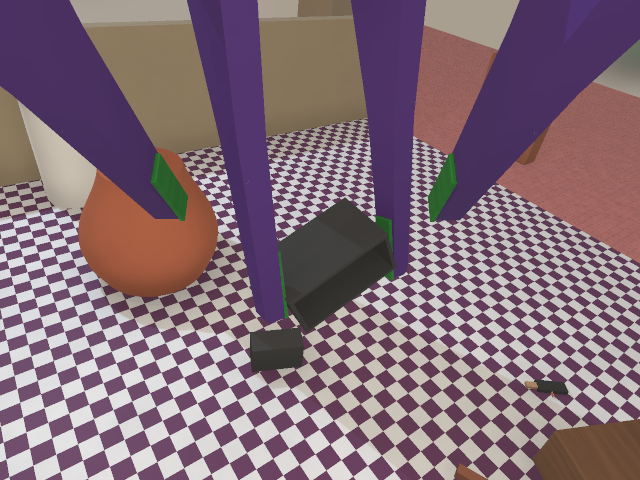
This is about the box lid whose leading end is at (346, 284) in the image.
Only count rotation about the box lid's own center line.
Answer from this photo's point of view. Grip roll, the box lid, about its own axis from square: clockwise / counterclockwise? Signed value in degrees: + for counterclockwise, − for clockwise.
25
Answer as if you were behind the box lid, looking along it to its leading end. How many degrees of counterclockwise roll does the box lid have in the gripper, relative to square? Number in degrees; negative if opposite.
-25
